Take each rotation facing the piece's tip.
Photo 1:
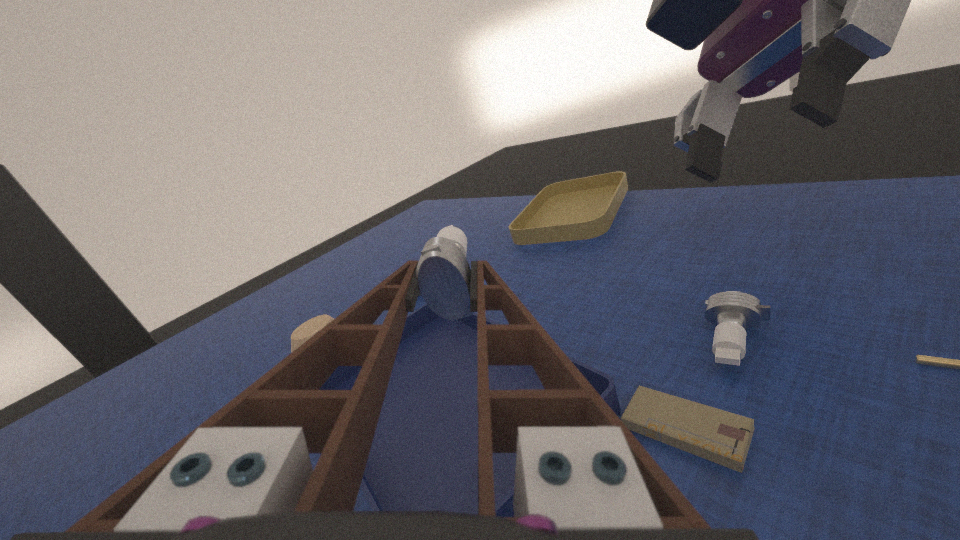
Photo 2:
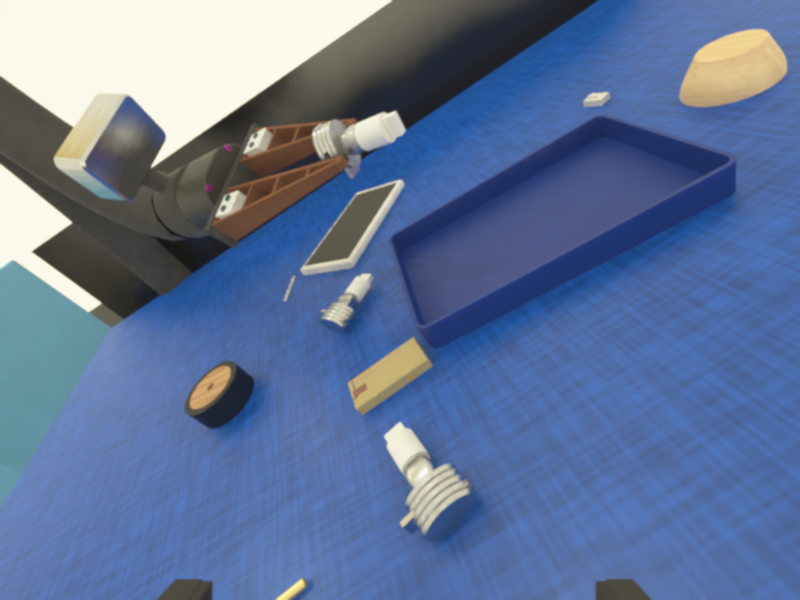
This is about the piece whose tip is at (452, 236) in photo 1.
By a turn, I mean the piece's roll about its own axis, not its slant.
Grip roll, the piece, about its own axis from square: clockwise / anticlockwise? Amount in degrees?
19 deg clockwise
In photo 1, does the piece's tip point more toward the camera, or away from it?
Away
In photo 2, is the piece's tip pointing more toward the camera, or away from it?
Toward
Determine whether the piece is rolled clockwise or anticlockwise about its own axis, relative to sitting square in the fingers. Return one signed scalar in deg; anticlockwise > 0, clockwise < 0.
-19
